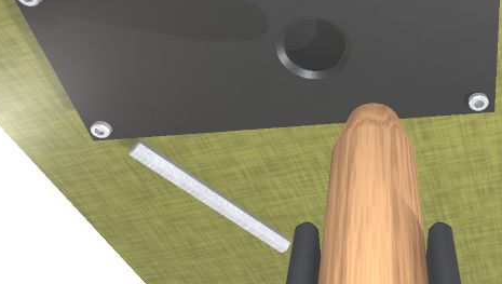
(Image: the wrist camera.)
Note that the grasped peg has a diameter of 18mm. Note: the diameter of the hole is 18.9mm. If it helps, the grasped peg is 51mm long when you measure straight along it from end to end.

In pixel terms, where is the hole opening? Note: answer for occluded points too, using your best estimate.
[313, 48]
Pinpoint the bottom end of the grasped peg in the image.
[373, 122]
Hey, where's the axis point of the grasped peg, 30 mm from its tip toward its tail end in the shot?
[373, 238]
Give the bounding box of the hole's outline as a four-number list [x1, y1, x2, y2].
[282, 21, 345, 74]
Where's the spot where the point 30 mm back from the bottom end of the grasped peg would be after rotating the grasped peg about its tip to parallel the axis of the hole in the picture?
[372, 238]
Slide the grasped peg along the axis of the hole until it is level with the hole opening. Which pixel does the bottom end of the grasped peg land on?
[373, 48]
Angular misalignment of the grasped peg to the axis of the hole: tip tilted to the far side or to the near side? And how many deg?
Far side, 0.1°
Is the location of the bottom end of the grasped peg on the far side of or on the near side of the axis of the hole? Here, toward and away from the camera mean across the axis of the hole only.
Near side
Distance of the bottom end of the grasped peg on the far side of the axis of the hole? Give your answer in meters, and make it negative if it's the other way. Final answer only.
-0.003
